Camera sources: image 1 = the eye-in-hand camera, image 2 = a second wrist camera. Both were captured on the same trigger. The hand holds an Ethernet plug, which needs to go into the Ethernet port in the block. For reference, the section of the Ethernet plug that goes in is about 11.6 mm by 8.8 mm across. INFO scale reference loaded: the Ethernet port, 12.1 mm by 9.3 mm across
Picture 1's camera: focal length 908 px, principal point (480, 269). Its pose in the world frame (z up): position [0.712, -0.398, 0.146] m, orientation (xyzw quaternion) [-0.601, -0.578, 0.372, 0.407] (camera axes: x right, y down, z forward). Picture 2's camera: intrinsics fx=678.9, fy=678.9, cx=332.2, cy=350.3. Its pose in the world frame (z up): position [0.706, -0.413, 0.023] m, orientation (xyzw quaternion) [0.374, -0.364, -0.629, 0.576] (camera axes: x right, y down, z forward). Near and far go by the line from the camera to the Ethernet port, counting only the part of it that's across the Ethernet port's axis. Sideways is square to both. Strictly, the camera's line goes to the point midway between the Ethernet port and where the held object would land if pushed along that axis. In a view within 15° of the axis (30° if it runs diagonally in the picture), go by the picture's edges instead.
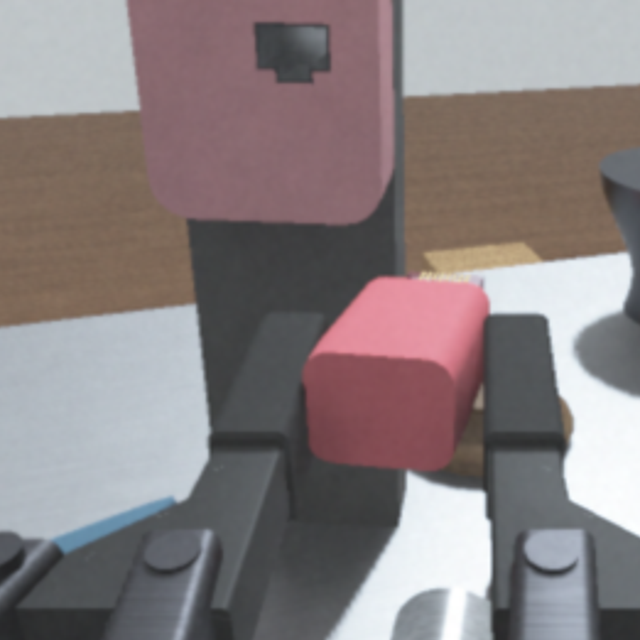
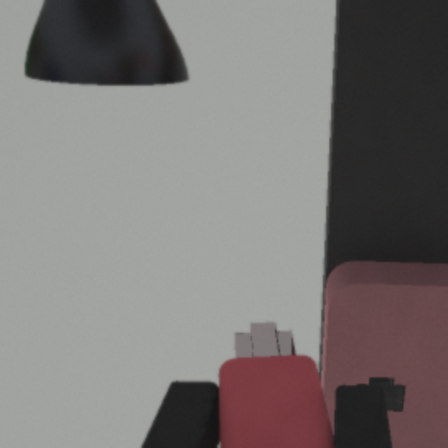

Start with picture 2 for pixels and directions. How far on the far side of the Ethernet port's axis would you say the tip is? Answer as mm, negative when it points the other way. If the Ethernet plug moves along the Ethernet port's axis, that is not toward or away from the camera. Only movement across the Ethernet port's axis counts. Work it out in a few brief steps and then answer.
Picture 2: tip at (263, 344), Ethernet port at (380, 397)
Picture 1: tip at (447, 292), Ethernet port at (292, 47)
Let g be the gap along the axis, d the offset away from picture 2's camera, and s the offset to the right in picture 2
s ≈ -26.4 mm
In picture 2 it looks -15.4 mm out along the axis: 0.53 g + 0.84 d + 0.11 s = -15.4
In picture 1 it looks 2.7 mm out along the axis: 0.29 g - 0.45 d + 0.85 s = 2.7
Solving: g = 32.1 mm, d = -35.2 mm
Final answer: -35.2
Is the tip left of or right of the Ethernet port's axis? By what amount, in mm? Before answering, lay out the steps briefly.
Tip at (263, 344), Ethernet port at (380, 397)
Gap along the axis ≈ 32.7 mm
Pushed straight in, it lands at (269, 286)
Its miss has a component of 101.0 px left
Scale that way ≈ 3.82 px/mm
Offset = 101.0 / 3.82 = 26.4 mm
Final answer: Left, 26.4 mm
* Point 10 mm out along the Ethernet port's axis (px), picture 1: (278, 57)
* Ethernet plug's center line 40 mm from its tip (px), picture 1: (382, 405)
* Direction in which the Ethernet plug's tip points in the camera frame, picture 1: [0.15, -0.30, 0.94]
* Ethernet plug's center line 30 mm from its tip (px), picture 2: (274, 437)
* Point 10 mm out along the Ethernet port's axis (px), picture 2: (384, 417)
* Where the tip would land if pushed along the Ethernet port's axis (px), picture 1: (460, 221)
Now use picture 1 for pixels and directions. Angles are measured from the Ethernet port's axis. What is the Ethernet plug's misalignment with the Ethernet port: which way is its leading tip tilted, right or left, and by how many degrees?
Right, 8 degrees
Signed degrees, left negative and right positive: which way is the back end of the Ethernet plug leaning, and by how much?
-8°
